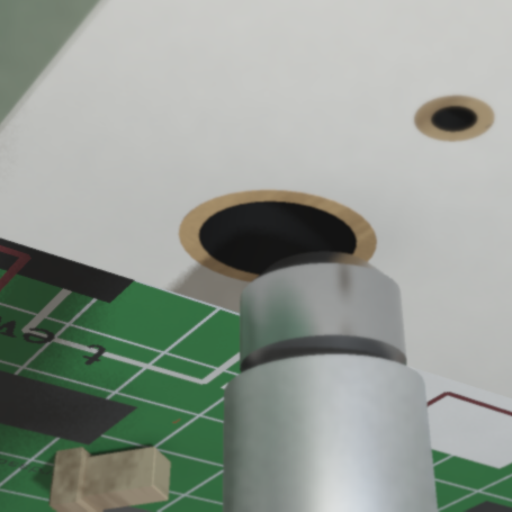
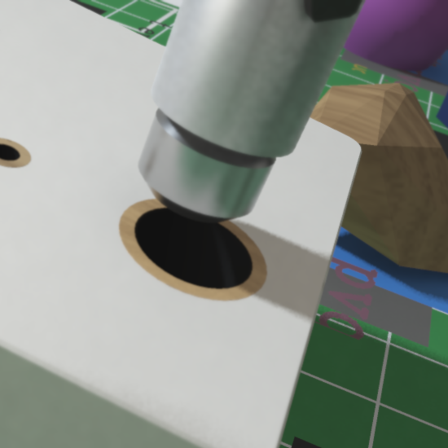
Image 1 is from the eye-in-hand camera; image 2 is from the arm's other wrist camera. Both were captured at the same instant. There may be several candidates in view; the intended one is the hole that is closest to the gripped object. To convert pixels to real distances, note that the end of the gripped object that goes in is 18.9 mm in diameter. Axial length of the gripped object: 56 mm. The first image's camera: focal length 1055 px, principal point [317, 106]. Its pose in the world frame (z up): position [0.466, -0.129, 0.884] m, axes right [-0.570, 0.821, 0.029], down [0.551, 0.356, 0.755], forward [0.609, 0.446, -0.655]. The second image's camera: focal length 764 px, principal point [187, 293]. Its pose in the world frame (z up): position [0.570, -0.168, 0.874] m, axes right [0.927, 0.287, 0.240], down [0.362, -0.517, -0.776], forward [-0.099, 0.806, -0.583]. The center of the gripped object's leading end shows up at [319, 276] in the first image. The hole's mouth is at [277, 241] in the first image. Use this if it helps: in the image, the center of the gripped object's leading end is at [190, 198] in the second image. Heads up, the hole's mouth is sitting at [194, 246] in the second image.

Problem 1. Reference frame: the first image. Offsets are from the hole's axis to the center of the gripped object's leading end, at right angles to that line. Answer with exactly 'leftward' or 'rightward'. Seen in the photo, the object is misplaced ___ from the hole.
rightward

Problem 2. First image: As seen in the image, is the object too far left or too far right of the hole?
Too far right

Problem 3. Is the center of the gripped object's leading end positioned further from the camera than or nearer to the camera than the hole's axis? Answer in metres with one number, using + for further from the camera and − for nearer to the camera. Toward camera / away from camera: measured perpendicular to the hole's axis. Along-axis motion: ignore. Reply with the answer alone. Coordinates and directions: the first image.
-0.0012

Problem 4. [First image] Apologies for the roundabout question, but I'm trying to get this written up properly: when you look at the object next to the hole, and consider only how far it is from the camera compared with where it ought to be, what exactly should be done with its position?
Move it farther from the camera

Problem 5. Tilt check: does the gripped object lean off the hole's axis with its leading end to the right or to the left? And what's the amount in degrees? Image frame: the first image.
left, 4°

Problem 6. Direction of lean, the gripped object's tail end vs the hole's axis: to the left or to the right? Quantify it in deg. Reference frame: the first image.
right, 4°

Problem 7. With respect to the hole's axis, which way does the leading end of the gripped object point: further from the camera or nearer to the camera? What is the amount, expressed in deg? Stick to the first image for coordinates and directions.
nearer, 1°
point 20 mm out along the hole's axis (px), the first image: [267, 399]
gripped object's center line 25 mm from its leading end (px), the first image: [329, 493]
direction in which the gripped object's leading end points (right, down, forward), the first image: [-0.04, -0.83, 0.56]
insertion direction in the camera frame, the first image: [0.03, -0.81, 0.58]
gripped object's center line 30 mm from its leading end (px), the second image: [268, 9]
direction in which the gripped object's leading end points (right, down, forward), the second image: [-0.34, 0.78, 0.53]
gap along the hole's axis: 0.0051 m
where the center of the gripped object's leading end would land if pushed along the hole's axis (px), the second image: [179, 224]
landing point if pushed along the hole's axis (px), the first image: [320, 238]

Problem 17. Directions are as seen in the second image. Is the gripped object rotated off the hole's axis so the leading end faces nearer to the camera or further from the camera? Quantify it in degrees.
nearer, 4°

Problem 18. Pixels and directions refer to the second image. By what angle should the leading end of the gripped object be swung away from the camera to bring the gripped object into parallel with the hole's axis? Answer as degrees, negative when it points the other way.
4
